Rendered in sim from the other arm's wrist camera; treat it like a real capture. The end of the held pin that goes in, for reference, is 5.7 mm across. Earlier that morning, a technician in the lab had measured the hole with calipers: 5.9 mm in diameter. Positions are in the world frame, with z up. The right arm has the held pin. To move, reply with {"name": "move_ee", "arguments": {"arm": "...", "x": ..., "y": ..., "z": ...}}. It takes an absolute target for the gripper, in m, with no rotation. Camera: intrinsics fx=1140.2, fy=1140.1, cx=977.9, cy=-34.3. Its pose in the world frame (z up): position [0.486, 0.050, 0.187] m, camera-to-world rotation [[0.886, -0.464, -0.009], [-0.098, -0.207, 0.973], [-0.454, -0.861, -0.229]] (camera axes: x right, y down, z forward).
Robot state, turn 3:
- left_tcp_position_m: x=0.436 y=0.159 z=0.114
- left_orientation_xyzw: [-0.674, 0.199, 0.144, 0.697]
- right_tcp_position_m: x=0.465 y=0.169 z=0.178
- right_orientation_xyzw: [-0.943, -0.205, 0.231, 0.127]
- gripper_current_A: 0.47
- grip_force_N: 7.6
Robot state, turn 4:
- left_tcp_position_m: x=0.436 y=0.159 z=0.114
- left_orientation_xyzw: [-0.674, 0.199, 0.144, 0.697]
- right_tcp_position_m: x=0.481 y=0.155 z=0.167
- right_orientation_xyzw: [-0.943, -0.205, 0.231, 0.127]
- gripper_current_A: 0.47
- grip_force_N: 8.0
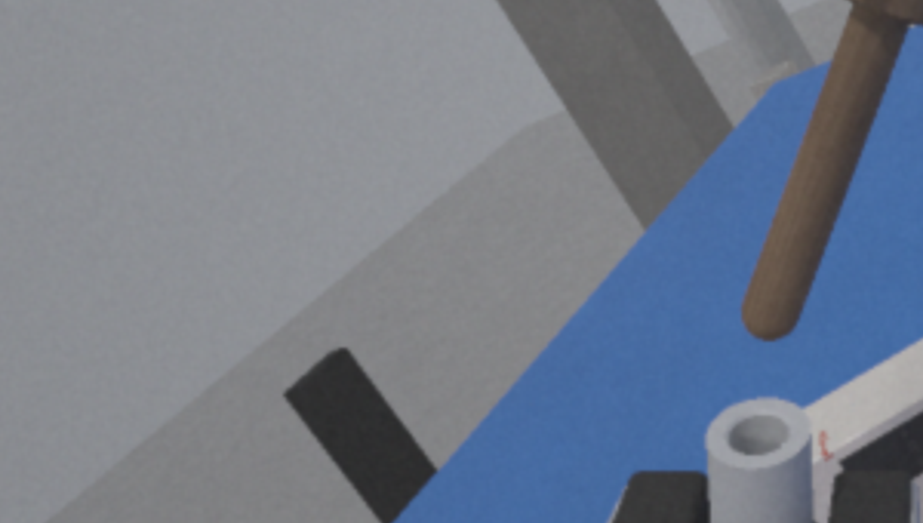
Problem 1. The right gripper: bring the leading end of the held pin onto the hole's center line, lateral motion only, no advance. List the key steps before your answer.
Now at x=0.481 y=0.155 z=0.167
Move by x=-0.001 y=0.000 z=0.000
x: 0.481 - 0.001 = 0.480
y: 0.155 + 0.000 = 0.155
z: 0.167 + 0.000 = 0.167
Answer: {"name": "move_ee", "arguments": {"arm": "right", "x": 0.480, "y": 0.155, "z": 0.167}}
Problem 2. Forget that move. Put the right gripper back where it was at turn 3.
{"name": "move_ee", "arguments": {"arm": "right", "x": 0.465, "y": 0.169, "z": 0.178}}
